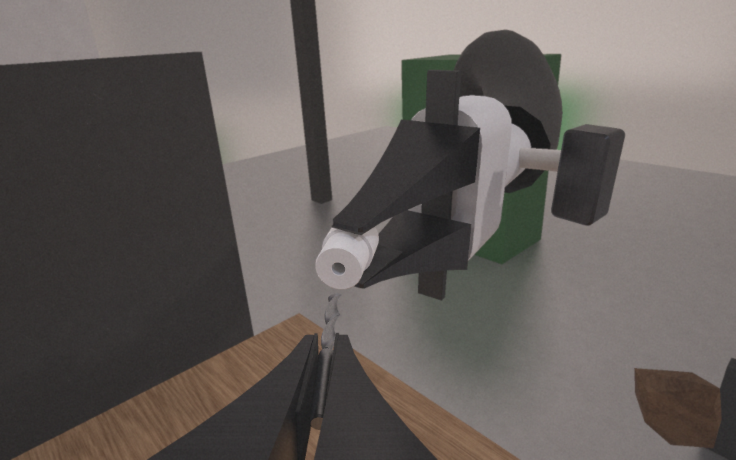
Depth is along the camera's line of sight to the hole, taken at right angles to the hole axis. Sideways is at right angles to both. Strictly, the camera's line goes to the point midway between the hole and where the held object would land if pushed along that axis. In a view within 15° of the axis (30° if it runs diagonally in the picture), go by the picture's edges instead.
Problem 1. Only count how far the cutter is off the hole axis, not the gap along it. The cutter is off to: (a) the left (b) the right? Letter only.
b

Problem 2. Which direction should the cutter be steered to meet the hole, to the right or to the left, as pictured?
It should be steered to the left.

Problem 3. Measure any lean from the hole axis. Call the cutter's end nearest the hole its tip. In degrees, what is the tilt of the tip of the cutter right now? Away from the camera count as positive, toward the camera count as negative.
+5°

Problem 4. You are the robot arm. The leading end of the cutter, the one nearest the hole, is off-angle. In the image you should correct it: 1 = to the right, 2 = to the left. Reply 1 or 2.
1

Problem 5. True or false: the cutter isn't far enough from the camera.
True

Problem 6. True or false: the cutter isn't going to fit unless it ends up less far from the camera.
False

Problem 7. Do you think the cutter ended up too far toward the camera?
Yes
